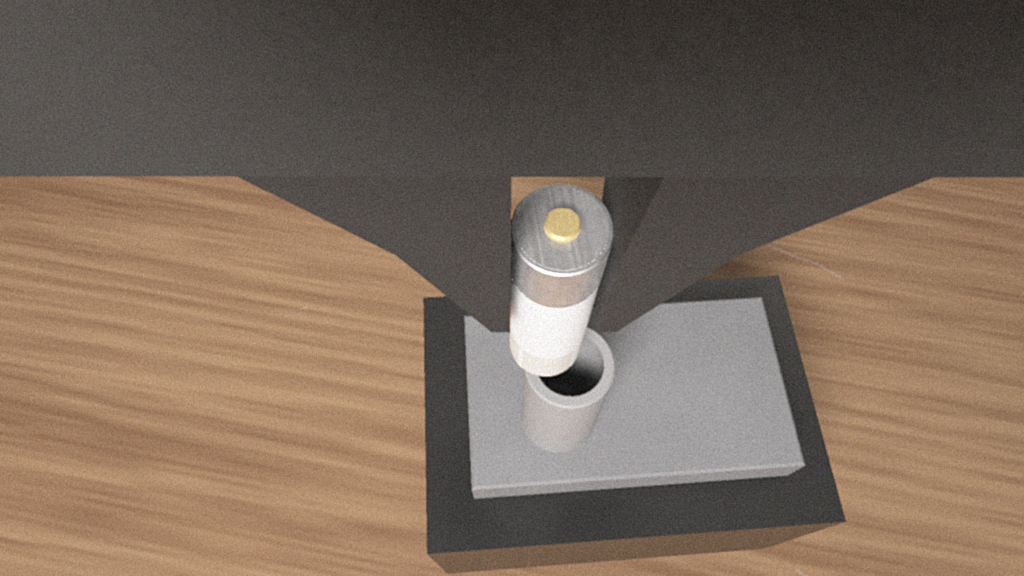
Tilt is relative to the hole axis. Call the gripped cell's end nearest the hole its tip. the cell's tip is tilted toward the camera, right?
no

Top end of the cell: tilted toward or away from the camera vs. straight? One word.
toward

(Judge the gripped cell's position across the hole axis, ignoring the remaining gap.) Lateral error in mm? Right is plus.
-5.9 mm

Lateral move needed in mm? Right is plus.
5.9 mm
